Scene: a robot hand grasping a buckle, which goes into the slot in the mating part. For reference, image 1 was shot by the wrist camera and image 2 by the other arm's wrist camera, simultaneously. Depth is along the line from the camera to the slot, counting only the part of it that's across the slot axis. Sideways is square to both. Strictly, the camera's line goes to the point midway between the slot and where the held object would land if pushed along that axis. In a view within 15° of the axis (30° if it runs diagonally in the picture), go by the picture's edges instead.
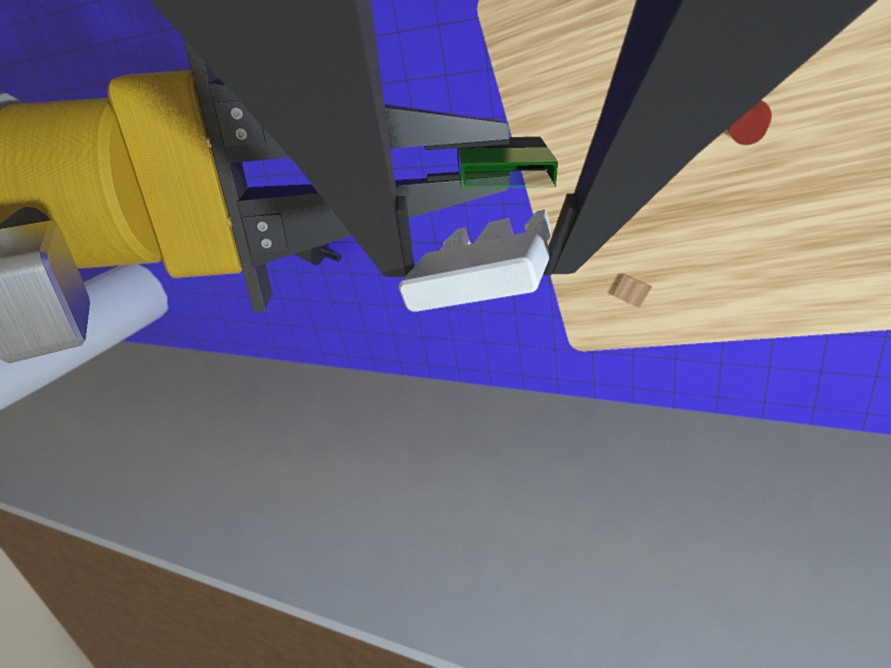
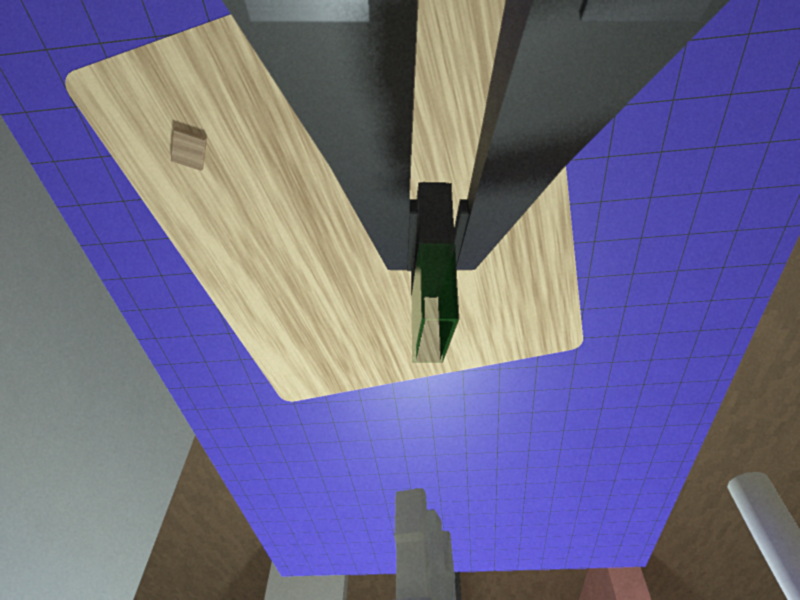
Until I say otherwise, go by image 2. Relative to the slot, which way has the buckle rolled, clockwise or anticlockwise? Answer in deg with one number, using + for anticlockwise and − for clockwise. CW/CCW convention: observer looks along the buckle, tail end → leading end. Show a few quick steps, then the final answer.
Across its leading end, its midline runs from (412, 516) to (438, 513)
Matched to the slot, that would run from (411, 514) to (438, 514)
So it's rolled about 18° anticlockwise
Final answer: 18

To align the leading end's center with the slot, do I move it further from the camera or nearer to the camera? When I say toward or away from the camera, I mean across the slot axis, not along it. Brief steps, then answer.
Image 2: leading end at (425, 514), slot at (433, 343)
Image 1: leading end at (502, 229), slot at (508, 175)
Let g be the gap along the axis, d the offset away from image 2's camera, and s the offset to the right in image 2
s ≈ -3.6 mm
In image 2 it looks 43.4 mm out along the axis: 0.94 g + 0.34 d = 43.4
In image 1 it looks -8.5 mm across the axis (right is positive): 0.95 d + 0.3 s = -8.5
Solving: g = 49.0 mm, d = -7.8 mm
Final answer: further

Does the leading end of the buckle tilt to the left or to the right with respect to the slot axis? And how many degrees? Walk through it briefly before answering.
Leading end at (425, 514)
10 mm back along its center line: (427, 556)
If it were straight, that would be at (426, 558)
The difference has a component of 1.2 px to the right
At about 4.11 px/mm, that's 1.2 / 4.11 = 0.3 mm
Its tail end leans asin(0.3 / 10) = 2° that way, so its leading end points to the left
Final answer: 2 deg left

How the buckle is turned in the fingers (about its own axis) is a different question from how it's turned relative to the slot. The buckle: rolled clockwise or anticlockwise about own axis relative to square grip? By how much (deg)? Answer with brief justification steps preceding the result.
Across its leading end, its midline runs from (412, 516) to (438, 513)
Square in the fingers, that would run from (411, 514) to (438, 514)
So it's rolled about 18° anticlockwise
Final answer: 18 deg anticlockwise

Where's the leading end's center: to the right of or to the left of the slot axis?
left

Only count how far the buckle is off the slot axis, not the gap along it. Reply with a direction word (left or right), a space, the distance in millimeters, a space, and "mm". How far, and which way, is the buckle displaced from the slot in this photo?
left 3.6 mm

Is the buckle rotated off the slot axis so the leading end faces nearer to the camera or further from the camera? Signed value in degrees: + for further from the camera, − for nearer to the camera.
18

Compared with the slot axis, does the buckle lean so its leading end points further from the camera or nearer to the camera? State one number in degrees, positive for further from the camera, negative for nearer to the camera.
18
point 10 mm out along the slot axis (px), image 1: (511, 182)
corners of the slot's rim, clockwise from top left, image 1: (463, 166), (554, 164), (553, 184), (463, 186)
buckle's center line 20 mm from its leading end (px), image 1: (487, 252)
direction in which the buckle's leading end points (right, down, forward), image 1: [0.31, -0.49, 0.81]
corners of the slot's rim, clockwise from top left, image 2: (425, 320), (454, 320), (439, 362), (415, 361)
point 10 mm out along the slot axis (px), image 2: (434, 374)
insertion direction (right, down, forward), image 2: [0.00, -0.90, 0.43]
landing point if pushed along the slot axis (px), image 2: (421, 334)
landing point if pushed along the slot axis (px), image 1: (490, 186)

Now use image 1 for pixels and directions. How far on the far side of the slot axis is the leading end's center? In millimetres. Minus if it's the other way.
1.6

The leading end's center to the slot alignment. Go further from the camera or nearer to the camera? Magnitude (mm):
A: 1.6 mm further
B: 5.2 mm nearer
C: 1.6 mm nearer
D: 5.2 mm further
C

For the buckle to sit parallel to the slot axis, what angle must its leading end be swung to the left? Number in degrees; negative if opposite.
17

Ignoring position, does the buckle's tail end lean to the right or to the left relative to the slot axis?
left
